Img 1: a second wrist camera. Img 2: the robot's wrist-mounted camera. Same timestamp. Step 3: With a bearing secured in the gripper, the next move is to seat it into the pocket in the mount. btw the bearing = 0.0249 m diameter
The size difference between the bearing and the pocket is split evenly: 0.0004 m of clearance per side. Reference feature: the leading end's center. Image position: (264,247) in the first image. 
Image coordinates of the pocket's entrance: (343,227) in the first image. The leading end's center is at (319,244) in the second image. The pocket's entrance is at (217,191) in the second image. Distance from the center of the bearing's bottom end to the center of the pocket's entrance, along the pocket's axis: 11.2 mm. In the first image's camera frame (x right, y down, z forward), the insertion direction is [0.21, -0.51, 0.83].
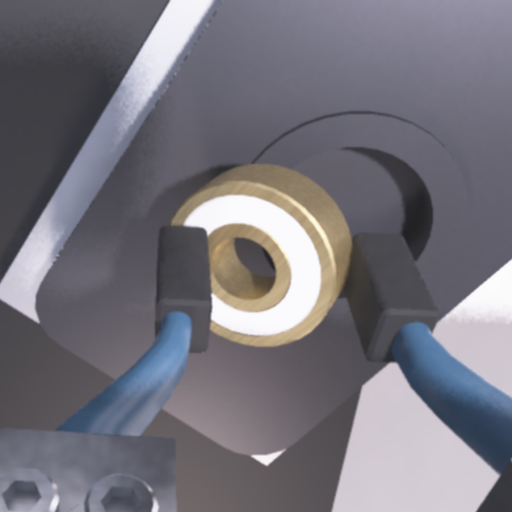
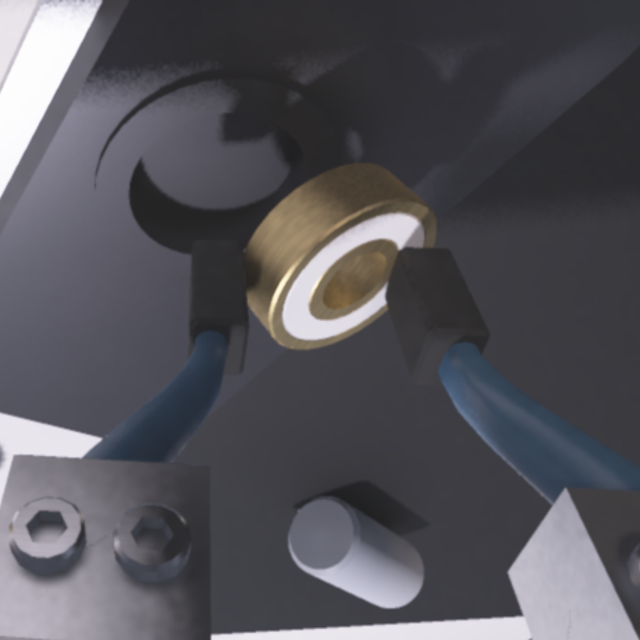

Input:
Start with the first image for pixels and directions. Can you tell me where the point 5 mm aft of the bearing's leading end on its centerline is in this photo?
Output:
(251,260)

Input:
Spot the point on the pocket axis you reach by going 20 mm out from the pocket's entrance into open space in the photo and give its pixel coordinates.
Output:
(360,288)

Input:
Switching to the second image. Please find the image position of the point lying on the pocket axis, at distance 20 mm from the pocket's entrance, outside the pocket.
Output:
(237,293)

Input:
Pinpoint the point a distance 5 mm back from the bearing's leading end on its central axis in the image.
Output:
(341,267)

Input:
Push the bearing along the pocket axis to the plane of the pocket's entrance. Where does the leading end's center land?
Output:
(302,190)

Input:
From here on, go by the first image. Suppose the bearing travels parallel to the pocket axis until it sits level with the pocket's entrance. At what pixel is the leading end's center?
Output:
(263,217)

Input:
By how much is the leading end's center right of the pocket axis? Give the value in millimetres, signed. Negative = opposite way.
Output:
-11.7

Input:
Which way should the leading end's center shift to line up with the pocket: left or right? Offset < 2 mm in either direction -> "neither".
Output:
right

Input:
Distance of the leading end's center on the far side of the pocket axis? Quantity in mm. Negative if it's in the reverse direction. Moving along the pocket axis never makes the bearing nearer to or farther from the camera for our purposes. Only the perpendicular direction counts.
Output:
-4.1

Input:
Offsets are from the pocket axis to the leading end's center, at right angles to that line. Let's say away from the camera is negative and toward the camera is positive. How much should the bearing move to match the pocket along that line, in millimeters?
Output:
-4.1 mm

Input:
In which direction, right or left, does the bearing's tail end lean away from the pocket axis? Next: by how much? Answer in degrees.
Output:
20.9° left

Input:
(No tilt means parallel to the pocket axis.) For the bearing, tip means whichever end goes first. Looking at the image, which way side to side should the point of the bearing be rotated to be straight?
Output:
Left
